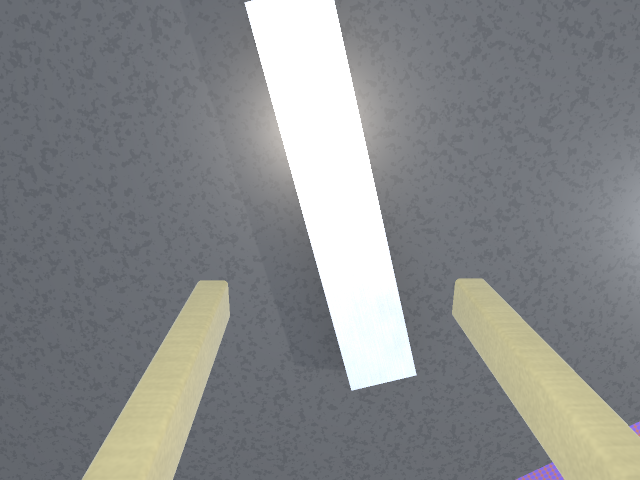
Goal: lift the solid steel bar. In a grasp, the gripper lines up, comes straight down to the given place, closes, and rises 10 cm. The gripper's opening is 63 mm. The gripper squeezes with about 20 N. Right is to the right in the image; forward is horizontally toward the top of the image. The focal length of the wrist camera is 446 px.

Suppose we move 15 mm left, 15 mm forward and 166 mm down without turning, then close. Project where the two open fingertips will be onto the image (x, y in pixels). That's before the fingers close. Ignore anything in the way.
(246, 163) and (347, 163)

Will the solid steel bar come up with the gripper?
No.

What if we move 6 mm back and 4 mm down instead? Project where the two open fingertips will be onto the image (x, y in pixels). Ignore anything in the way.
(233, 312) and (446, 310)

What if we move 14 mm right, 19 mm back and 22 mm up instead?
(276, 405) and (527, 401)

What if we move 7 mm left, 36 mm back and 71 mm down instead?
(243, 303) and (380, 302)

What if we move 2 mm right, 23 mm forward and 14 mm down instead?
(238, 207) and (450, 206)

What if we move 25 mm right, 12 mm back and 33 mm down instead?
(316, 288) and (489, 286)

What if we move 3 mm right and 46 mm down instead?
(256, 246) and (420, 245)

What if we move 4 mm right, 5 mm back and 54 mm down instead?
(262, 252) and (418, 251)
